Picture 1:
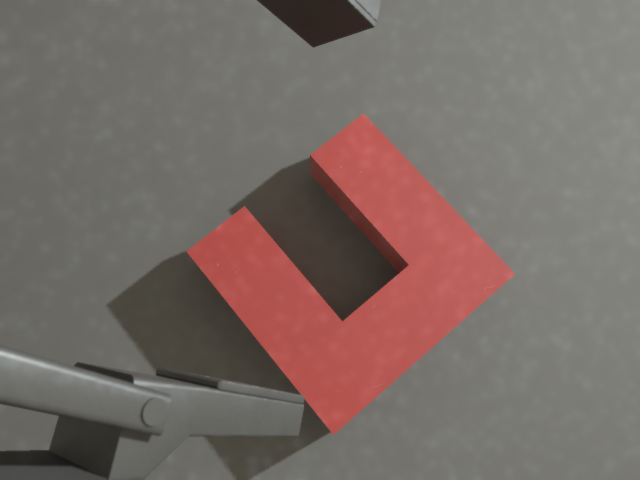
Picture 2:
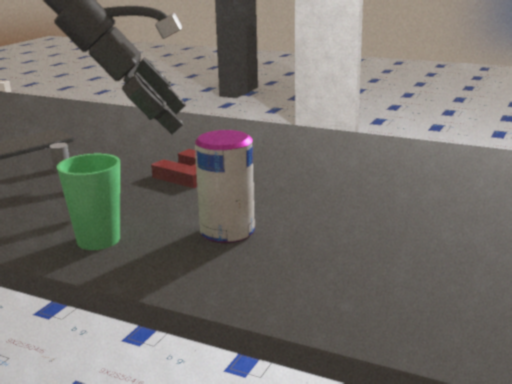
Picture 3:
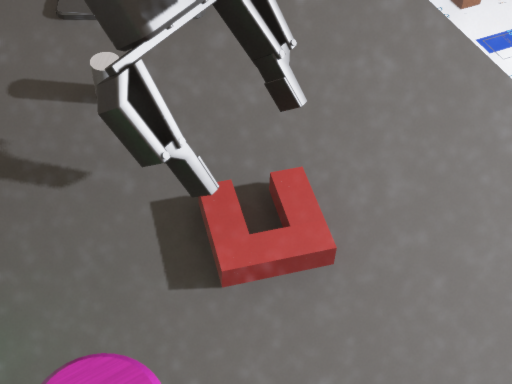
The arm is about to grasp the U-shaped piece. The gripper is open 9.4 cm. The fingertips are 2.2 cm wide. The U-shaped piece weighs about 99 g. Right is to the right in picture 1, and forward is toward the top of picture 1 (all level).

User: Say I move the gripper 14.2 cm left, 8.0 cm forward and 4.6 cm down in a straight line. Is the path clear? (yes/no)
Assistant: yes
